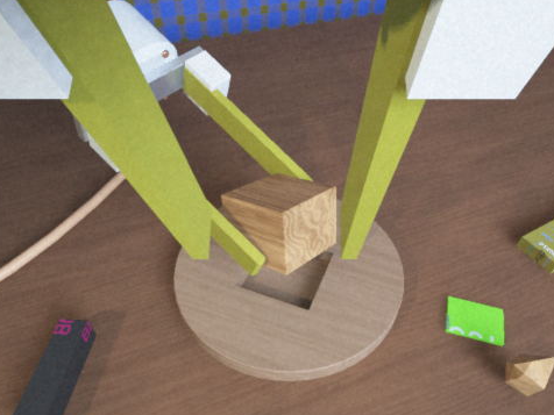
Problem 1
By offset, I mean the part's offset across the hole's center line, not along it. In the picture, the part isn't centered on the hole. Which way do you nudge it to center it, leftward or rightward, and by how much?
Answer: Rightward, 2.0 mm

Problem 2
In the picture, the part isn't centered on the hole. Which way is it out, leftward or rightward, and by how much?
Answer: Leftward, 2.0 mm

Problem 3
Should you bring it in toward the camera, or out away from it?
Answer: Out away from it

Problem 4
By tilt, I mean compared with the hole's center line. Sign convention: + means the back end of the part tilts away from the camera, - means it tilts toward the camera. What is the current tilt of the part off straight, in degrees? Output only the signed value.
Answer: +21

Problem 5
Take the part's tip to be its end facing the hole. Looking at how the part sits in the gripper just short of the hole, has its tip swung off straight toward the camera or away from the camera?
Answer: Its tip has swung 21° toward the camera.

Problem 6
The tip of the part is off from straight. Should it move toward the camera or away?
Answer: away

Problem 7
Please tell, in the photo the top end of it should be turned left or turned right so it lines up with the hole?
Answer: right

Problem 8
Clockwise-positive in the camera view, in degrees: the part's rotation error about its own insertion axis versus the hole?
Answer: 19°
